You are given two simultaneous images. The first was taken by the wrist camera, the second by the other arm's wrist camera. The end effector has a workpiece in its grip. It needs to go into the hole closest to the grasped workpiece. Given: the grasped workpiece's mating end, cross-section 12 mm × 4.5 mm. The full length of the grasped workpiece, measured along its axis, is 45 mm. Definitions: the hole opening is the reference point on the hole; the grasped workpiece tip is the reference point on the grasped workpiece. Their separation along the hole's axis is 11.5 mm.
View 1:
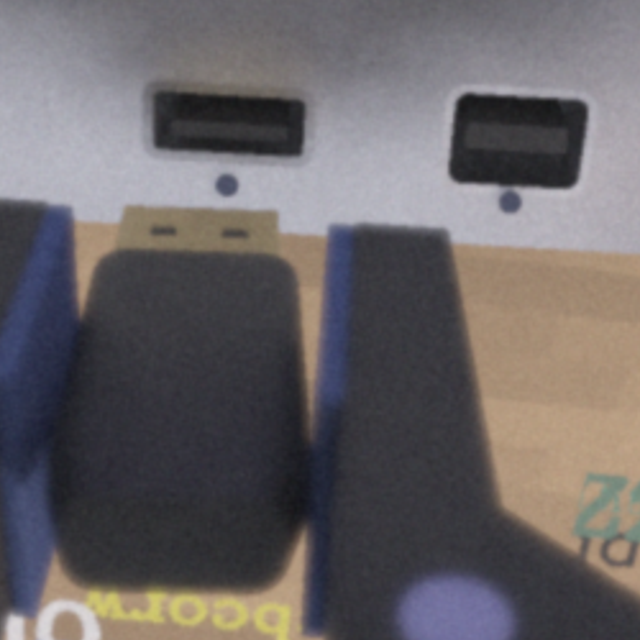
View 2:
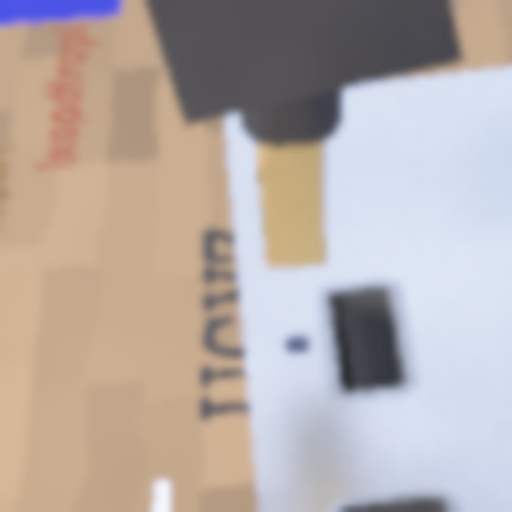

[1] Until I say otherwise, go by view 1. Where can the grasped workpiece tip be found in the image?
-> [201, 233]
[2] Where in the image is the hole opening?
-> [228, 124]
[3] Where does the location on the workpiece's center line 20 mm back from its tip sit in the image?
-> [191, 341]
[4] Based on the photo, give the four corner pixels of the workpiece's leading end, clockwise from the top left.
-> [123, 203], [279, 209], [276, 263], [123, 257]
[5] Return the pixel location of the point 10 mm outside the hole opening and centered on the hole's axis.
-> [219, 169]
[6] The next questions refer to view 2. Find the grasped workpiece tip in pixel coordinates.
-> [290, 218]
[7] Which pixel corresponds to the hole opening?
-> [366, 338]
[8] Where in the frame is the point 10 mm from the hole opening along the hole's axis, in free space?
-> [357, 236]
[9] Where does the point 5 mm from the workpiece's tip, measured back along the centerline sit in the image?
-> [289, 166]
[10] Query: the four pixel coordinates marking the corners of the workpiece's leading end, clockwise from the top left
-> [255, 171], [313, 167], [327, 268], [266, 272]
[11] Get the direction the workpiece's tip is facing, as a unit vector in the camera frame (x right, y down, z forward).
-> [0.00, 0.73, 0.68]
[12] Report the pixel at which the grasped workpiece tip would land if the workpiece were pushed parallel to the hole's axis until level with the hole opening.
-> [303, 336]
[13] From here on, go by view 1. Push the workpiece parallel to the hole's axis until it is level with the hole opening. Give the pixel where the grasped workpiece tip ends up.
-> [213, 177]
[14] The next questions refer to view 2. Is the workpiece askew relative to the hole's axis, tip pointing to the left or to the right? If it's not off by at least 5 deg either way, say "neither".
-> neither
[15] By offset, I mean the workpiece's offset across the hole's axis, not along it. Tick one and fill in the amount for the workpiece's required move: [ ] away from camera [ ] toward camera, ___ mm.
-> Toward camera, 1.1 mm
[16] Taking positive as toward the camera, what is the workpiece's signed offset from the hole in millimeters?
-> -1.1 mm
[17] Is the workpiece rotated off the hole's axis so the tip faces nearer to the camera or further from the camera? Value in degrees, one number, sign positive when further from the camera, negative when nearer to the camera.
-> 3
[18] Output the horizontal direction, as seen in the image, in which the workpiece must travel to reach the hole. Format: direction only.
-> right
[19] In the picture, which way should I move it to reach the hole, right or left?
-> right
